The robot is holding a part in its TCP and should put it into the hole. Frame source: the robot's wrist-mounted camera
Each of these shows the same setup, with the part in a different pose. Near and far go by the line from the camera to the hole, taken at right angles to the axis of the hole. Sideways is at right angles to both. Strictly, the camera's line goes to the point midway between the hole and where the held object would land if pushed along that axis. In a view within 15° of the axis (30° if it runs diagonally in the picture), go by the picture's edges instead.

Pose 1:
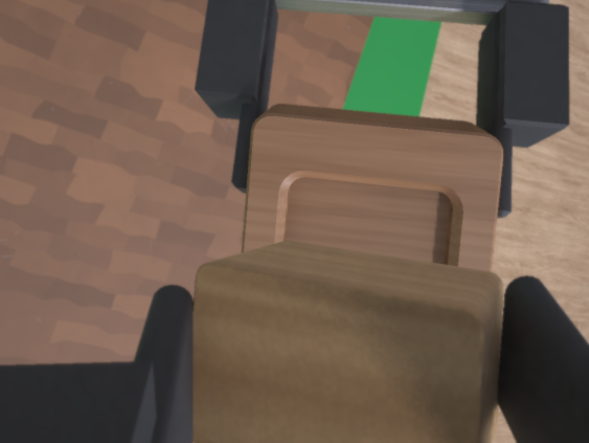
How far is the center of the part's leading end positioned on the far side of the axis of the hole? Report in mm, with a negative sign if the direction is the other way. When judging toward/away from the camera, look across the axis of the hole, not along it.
-4.1
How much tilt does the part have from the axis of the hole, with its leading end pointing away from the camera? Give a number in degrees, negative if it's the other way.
+12
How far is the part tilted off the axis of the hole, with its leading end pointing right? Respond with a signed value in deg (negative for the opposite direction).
+17
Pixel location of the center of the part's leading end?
[378, 328]
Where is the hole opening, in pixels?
[366, 240]
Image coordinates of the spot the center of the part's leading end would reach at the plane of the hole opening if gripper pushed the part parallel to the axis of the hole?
[366, 222]
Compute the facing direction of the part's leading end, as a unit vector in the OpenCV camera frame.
[0.40, 0.13, 0.91]

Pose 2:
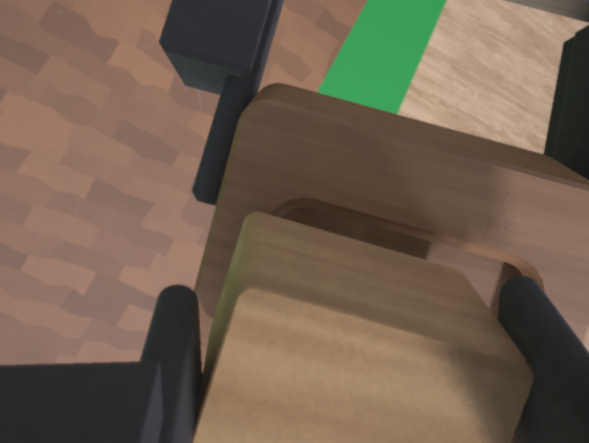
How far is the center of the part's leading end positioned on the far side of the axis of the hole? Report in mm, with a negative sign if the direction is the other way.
-3.7
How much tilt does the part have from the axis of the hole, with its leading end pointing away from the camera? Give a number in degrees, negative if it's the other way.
-2
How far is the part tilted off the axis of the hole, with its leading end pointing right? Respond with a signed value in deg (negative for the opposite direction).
-4
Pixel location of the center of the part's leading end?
[337, 306]
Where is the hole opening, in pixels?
[386, 319]
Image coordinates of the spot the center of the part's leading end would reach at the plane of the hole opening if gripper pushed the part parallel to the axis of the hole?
[337, 301]
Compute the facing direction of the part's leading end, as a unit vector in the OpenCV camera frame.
[-0.02, -0.11, 0.99]

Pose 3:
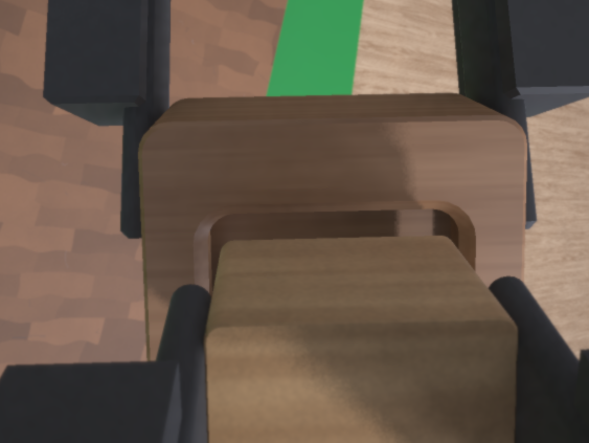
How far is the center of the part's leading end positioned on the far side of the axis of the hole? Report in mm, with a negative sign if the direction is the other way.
0.0
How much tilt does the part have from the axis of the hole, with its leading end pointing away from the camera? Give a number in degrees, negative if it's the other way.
0
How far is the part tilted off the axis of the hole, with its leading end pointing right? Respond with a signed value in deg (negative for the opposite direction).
0
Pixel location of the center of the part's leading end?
[337, 306]
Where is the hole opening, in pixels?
[335, 297]
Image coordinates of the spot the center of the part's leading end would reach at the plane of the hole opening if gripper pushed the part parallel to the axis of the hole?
[335, 297]
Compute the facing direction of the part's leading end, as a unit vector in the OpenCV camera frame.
[-0.02, -0.11, 0.99]

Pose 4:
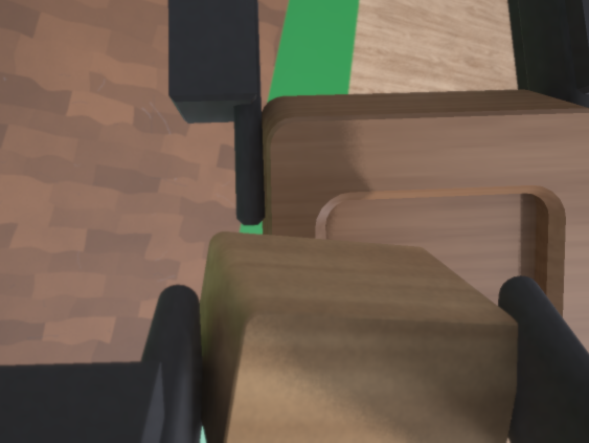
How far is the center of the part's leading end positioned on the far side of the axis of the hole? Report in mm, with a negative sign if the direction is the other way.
-11.2
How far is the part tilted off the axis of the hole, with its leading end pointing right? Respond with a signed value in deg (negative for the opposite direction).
-9
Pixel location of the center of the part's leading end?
[313, 308]
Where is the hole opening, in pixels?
[441, 274]
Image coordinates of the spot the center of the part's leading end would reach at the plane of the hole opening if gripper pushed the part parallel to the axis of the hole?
[304, 274]
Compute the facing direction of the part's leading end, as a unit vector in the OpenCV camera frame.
[-0.25, -0.10, 0.96]

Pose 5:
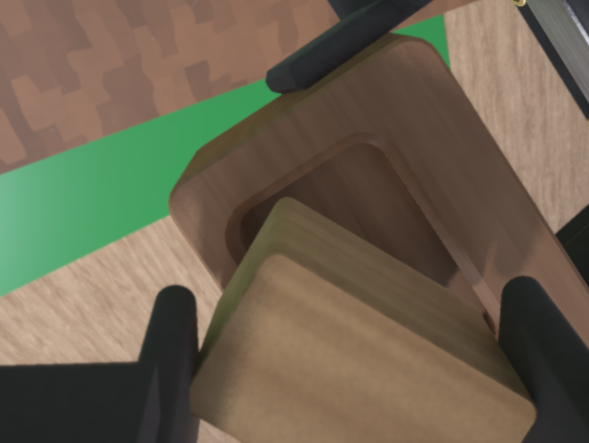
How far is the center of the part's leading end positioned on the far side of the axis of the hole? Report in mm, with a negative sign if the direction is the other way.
+1.8
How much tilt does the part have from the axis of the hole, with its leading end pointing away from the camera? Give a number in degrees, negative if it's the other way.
+3
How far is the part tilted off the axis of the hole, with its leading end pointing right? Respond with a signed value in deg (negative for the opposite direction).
+2
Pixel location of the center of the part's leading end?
[346, 311]
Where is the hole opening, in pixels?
[369, 287]
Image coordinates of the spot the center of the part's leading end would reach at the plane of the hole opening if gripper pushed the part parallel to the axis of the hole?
[345, 305]
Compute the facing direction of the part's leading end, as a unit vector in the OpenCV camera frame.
[0.06, -0.05, 1.00]

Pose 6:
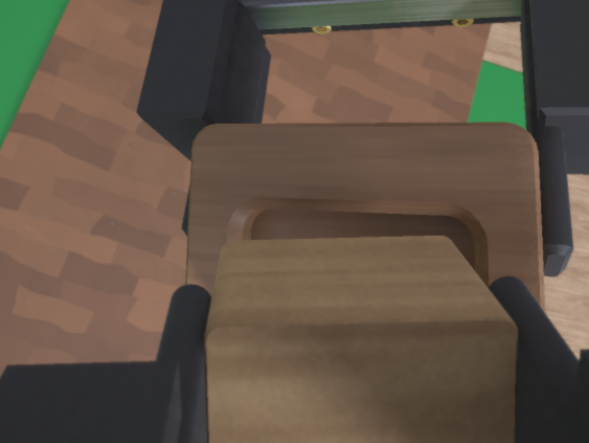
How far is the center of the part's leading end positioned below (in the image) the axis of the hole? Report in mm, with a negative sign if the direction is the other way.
+0.4
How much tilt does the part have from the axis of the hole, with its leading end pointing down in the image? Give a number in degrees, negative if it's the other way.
-16
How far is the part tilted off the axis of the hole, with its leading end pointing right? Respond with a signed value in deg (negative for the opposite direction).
-18
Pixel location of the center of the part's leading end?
[337, 306]
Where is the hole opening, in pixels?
[349, 294]
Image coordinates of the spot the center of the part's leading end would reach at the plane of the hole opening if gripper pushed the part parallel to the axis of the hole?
[348, 297]
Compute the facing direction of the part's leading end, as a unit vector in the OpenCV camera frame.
[-0.02, -0.11, 0.99]

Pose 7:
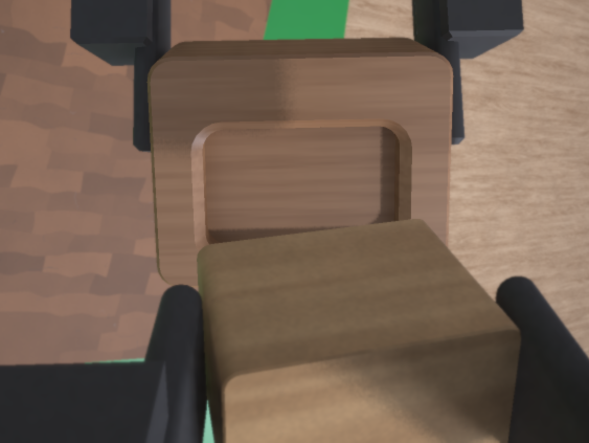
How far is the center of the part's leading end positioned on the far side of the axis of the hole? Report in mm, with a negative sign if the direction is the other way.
+3.2
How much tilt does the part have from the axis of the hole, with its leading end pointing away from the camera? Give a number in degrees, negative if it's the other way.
-9
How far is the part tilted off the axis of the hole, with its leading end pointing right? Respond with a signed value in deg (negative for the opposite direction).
-11
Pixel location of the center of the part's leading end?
[315, 293]
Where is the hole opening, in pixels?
[302, 194]
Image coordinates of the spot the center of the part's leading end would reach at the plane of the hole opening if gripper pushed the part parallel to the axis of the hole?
[303, 210]
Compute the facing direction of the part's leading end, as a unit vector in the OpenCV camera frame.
[-0.23, -0.28, 0.93]

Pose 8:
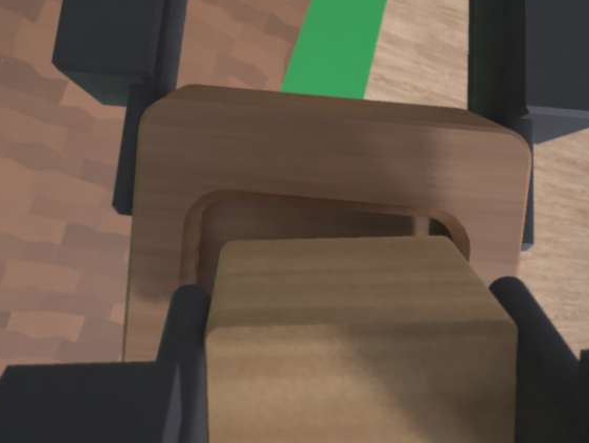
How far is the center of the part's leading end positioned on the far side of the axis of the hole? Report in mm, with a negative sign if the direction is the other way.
+1.5
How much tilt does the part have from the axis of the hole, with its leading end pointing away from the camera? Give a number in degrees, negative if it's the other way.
-2
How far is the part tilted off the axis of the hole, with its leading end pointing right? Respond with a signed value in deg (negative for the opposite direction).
-1
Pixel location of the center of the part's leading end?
[337, 306]
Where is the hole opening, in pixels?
[321, 296]
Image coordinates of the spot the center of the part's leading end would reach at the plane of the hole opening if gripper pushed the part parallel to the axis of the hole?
[337, 303]
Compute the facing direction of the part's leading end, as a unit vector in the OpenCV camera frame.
[-0.02, -0.11, 0.99]
